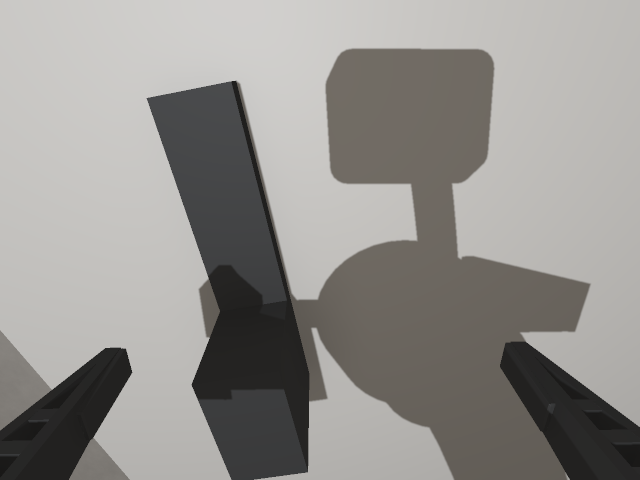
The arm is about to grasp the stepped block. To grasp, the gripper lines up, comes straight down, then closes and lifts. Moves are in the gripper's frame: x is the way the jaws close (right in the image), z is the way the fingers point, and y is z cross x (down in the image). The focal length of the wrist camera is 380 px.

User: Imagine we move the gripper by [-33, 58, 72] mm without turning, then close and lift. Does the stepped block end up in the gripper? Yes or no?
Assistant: Yes

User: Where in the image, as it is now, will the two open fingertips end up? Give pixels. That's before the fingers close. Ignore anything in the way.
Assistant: [150, 352] and [353, 349]

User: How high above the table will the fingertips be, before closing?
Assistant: 23 mm

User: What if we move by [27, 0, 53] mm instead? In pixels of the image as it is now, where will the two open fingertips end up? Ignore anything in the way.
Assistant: [252, 268] and [507, 265]

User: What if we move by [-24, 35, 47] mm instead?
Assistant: [139, 349] and [382, 345]

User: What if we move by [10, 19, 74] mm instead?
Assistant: [226, 283] and [444, 280]

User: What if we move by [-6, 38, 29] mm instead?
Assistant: [168, 386] and [435, 381]

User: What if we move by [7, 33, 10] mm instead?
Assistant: [182, 416] and [490, 411]

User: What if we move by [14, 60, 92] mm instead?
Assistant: [247, 329] and [432, 327]

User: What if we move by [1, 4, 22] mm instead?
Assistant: [164, 322] and [472, 318]
